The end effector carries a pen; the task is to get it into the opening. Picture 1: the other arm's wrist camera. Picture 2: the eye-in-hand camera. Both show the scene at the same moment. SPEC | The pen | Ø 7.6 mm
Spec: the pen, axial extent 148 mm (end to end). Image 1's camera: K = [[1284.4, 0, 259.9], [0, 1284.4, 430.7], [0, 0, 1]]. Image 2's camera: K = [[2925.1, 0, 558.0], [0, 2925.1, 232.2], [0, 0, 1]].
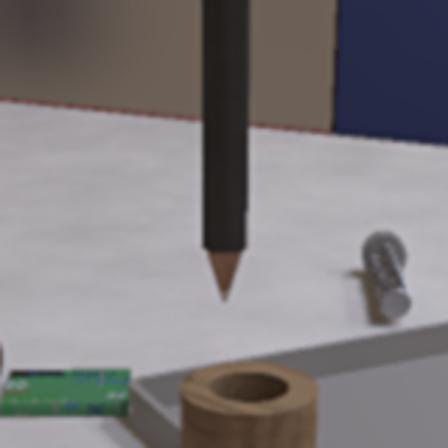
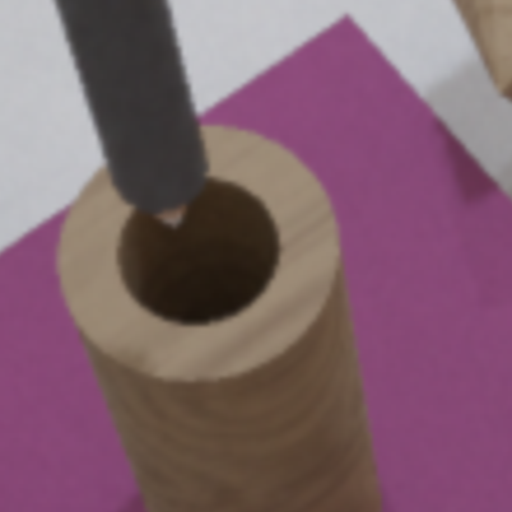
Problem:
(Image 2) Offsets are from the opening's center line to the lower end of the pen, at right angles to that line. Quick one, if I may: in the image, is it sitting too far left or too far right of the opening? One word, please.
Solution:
left
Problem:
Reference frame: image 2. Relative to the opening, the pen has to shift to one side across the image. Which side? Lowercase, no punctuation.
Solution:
right
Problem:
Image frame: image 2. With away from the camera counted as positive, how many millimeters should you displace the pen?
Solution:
4.3 mm
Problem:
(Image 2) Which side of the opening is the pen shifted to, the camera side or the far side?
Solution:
The camera side, 4.3 mm.
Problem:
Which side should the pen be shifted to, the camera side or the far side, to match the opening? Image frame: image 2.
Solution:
The far side, 4.3 mm.
